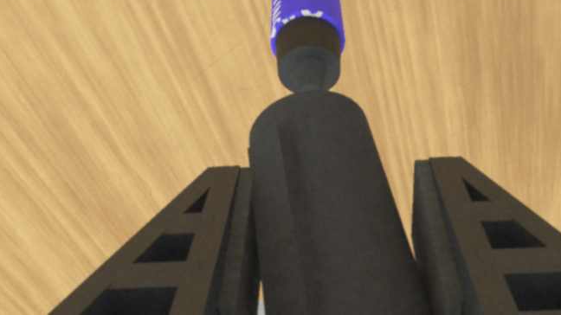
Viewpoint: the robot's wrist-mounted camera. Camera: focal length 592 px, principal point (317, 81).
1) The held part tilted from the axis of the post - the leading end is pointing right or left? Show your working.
Leading end at (308, 134)
30 mm back along its center line: (345, 301)
If it were straight, that would be at (315, 302)
The difference has a component of 30.3 px right
At about 8.01 px/mm, that's 30.3 / 8.01 = 3.8 mm
Its back end leans asin(3.8 / 30) = 7° that way, so its leading end points left
Answer: Left
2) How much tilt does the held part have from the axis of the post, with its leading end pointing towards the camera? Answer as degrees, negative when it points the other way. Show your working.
If it were straight, the held part would be seen about 44° from end-on
It's seen about 45° from end-on
Its back end leans 45 - 44 = 1° away from the camera, so its leading end points towards the camera
Answer: 1
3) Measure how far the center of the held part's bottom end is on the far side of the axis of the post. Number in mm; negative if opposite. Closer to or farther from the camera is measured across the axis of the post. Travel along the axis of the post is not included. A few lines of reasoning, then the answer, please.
Leading end at (308, 134), post at (310, 92)
Gap along the axis ≈ 20.8 mm
Pushed straight on, it lands at (305, 59)
Its miss has a component of 32.9 px towards the camera
Scale that way ≈ 4.02 px/mm
Offset = 32.9 / 4.02 = 8.2 mm
Answer: -8.2
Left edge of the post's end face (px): (299, 92)
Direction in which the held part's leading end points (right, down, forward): [-0.17, -0.63, 0.76]
